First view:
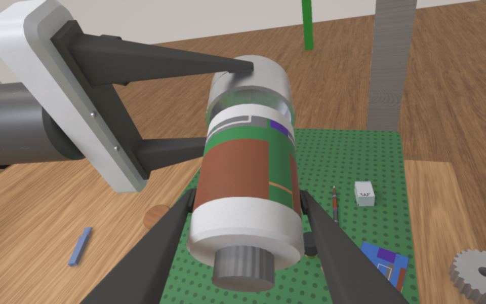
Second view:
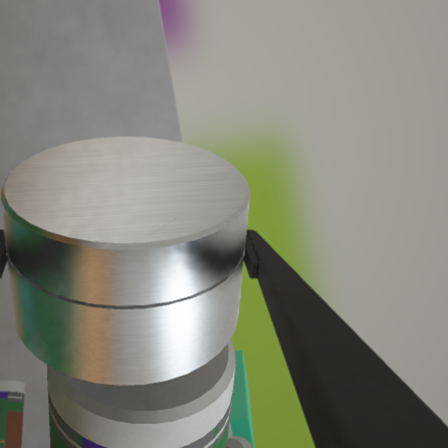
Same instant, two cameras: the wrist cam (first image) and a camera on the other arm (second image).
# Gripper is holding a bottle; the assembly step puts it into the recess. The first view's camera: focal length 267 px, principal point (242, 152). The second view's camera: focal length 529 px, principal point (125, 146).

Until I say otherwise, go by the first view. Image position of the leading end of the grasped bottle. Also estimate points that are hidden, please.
(250, 134)
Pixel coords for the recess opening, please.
(250, 122)
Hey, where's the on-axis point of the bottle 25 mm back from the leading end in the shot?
(249, 166)
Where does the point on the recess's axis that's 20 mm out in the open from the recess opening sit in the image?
(250, 144)
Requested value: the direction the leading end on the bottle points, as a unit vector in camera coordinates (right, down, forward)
[0.06, -0.77, 0.64]
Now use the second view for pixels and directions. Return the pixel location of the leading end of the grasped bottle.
(140, 340)
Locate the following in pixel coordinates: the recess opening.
(125, 297)
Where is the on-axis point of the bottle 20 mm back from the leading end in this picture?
(139, 394)
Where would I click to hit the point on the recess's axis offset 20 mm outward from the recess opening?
(125, 354)
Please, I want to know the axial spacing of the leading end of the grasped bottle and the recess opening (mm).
16
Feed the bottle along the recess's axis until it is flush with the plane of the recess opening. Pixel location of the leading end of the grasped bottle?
(141, 295)
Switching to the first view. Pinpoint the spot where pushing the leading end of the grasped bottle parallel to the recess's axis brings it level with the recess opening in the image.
(250, 117)
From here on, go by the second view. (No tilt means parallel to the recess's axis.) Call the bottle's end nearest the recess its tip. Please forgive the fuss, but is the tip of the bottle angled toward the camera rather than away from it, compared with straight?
No
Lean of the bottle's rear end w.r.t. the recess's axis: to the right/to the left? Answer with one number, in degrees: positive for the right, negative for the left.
-1
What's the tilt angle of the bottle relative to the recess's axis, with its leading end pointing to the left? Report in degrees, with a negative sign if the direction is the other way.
-1
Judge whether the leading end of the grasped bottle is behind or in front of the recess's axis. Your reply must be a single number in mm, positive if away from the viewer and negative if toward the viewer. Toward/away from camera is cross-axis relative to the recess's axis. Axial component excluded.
1
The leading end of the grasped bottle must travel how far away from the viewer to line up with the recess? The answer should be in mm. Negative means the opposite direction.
-1
